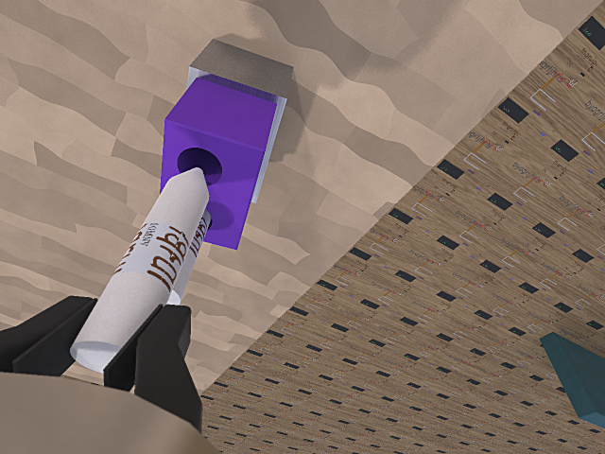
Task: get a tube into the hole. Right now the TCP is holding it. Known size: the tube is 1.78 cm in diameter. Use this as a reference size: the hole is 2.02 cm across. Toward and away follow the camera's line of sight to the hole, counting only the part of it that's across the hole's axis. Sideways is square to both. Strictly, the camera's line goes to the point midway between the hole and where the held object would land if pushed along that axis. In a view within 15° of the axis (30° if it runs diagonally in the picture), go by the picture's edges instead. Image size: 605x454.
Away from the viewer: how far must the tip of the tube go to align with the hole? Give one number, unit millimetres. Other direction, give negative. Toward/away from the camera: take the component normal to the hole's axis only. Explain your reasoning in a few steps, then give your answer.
Tip at (198, 171), hole at (199, 167)
Gap along the axis ≈ 1.8 mm
Pushed straight in, it lands at (199, 169)
Its miss has a component of 2.0 px away from the viewer
Scale that way ≈ 1.78 px/mm
Offset = 2.0 / 1.78 = 1.1 mm
Answer: -1.1
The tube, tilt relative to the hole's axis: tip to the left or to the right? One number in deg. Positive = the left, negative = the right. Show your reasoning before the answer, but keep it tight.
Tip at (198, 171)
50 mm back along its center line: (158, 251)
If it were straight, that would be at (159, 251)
The difference has a component of 0.4 px to the left
At about 3.07 px/mm, that's 0.4 / 3.07 = 0.1 mm
Its back end leans asin(0.1 / 50) = 0° that way
Answer: 0
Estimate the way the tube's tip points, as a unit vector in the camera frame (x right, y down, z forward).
[0.05, -0.66, 0.75]
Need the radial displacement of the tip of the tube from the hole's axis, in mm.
1.1 mm
